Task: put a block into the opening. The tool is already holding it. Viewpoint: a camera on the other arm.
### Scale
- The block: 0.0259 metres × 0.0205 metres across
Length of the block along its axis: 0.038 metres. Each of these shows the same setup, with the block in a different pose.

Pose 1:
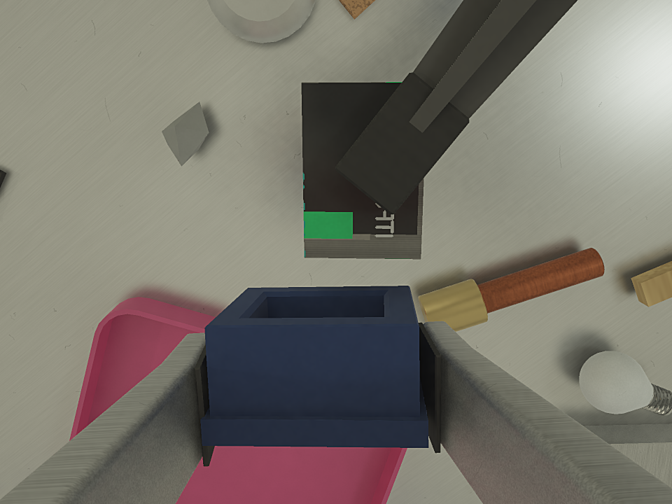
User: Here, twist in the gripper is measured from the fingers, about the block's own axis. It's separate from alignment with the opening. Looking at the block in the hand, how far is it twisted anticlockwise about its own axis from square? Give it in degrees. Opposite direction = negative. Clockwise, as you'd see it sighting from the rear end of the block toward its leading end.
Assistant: 0
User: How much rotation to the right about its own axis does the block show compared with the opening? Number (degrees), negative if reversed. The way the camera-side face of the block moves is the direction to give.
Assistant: 1
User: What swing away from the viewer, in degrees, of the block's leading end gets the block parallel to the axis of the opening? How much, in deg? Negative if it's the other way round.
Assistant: -6
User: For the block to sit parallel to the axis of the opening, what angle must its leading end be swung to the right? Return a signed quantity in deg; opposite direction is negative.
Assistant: 2
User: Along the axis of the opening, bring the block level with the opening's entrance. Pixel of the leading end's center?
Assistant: (363, 290)

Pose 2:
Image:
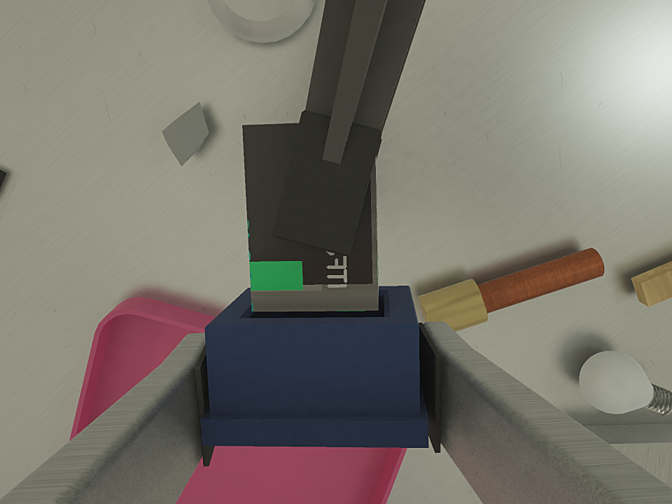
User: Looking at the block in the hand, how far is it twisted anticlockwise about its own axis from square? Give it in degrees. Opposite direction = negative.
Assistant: 0
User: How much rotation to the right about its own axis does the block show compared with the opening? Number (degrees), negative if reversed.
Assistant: 0
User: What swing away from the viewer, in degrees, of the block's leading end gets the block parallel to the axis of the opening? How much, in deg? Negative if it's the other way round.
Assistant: 0
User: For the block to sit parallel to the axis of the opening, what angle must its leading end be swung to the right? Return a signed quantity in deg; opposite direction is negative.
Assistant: 0
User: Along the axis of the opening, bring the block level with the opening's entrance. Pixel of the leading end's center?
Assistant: (319, 303)

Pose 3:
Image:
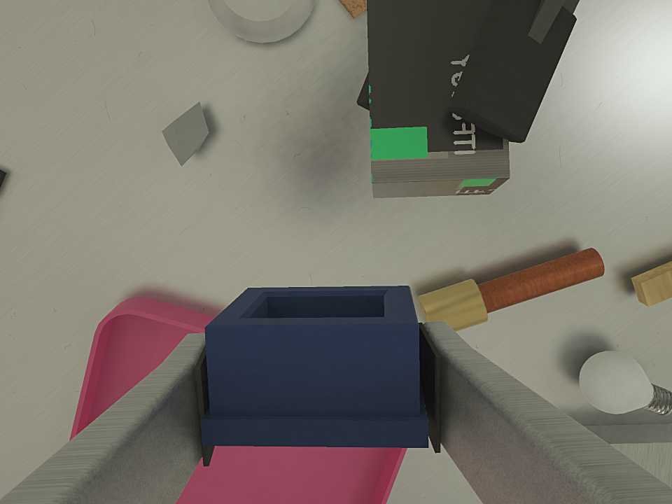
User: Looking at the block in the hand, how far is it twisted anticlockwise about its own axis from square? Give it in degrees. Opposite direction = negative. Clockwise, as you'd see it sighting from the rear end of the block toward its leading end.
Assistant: -30
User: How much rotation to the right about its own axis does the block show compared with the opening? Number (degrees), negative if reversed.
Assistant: 0
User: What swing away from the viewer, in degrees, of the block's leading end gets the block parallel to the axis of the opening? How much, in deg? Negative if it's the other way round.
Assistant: 11
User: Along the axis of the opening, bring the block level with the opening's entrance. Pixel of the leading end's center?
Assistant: (435, 305)

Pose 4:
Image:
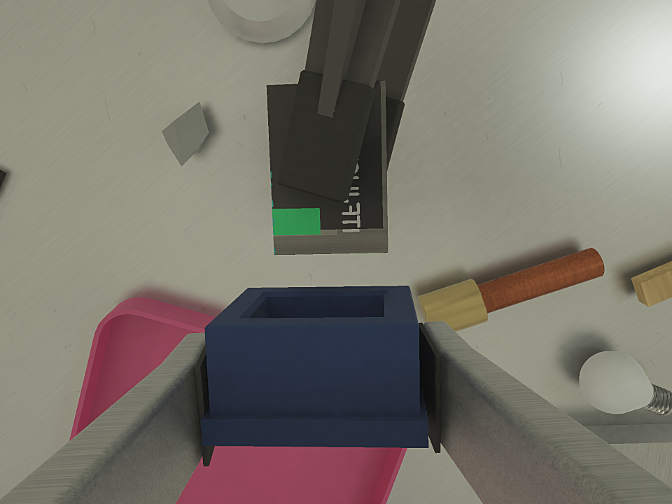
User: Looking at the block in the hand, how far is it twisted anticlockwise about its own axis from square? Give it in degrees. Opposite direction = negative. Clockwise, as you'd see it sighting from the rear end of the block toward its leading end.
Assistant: 15
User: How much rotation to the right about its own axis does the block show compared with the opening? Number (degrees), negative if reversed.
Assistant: 1
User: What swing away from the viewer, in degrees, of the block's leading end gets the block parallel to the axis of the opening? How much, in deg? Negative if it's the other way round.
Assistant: 0
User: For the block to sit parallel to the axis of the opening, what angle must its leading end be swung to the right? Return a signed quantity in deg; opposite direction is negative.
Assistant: 0
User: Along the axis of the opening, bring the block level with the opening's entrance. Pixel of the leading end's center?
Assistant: (335, 288)

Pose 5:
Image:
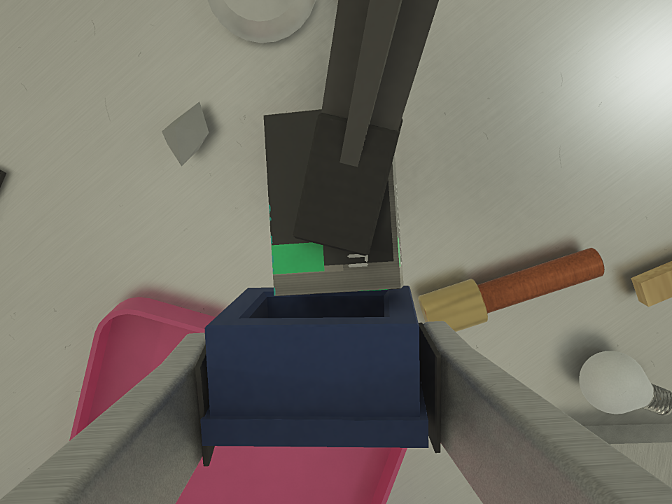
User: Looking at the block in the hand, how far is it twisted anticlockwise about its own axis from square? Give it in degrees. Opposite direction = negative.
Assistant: 1
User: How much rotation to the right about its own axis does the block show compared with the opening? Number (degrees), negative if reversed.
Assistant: -3
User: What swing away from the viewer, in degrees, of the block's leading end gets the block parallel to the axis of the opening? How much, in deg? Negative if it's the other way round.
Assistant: 11
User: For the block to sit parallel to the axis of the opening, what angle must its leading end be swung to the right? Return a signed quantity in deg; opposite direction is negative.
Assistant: -2
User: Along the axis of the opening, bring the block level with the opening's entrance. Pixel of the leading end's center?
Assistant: (343, 302)

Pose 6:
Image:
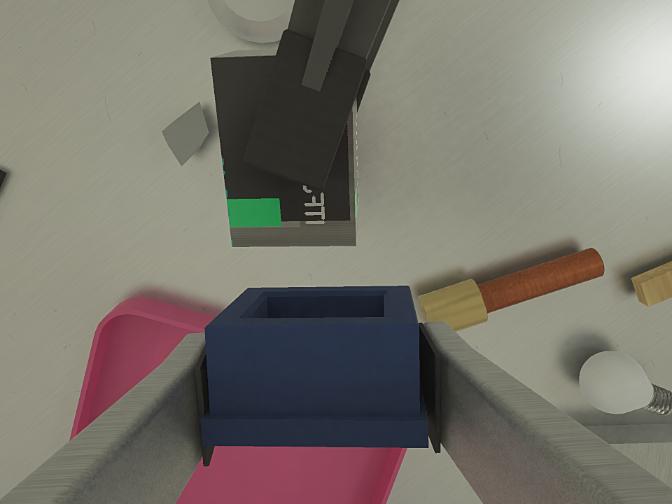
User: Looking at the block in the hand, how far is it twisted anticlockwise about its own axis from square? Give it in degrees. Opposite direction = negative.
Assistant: 0
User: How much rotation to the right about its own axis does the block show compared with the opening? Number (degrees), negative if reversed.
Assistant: 0
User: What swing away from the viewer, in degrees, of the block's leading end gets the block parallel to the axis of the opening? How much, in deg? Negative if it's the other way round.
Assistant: -14
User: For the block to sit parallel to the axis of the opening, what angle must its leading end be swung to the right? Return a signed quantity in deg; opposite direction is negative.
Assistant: -1
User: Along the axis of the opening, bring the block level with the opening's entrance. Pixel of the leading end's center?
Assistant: (302, 299)

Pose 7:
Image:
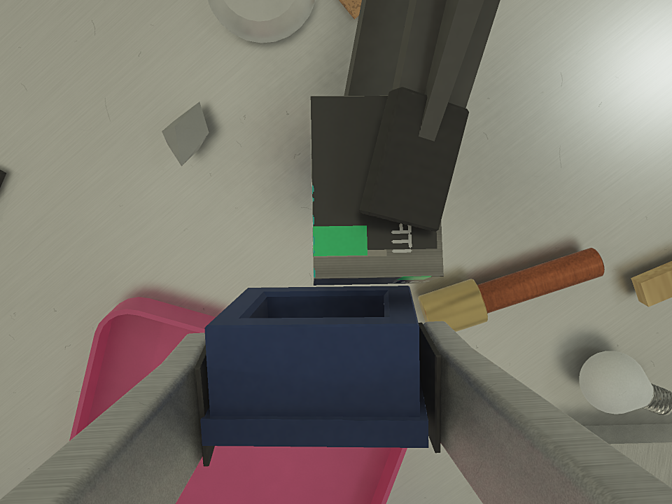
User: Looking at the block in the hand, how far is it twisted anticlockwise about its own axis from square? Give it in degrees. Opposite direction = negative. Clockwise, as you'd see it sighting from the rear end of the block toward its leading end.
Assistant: -15
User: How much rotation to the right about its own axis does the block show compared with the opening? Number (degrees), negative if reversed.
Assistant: 7
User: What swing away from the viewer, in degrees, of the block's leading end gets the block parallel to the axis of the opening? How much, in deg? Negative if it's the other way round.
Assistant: 15
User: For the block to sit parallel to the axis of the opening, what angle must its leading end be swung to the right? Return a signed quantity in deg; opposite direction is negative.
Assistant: 0
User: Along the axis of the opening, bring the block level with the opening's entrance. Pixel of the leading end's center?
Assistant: (373, 303)

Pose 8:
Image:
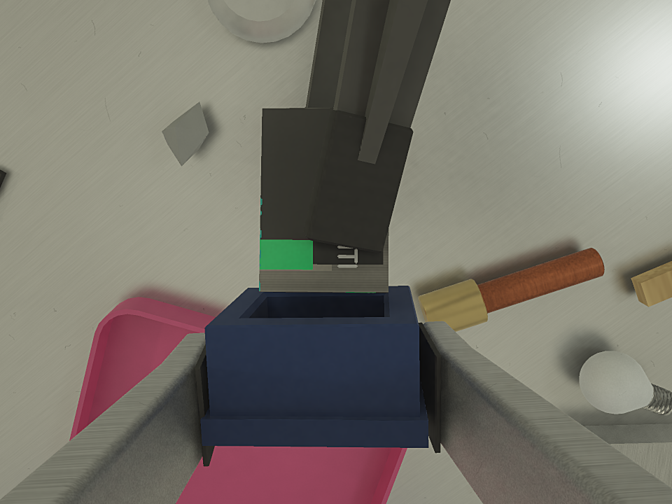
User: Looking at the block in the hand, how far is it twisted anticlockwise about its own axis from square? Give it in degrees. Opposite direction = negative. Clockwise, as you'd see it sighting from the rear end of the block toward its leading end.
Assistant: -15
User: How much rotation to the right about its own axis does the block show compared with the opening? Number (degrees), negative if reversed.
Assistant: 2
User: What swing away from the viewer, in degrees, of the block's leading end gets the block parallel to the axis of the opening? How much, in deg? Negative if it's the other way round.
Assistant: 13
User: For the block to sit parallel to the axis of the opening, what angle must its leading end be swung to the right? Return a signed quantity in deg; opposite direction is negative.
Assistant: 2
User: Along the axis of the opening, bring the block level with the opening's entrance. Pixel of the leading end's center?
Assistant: (327, 304)
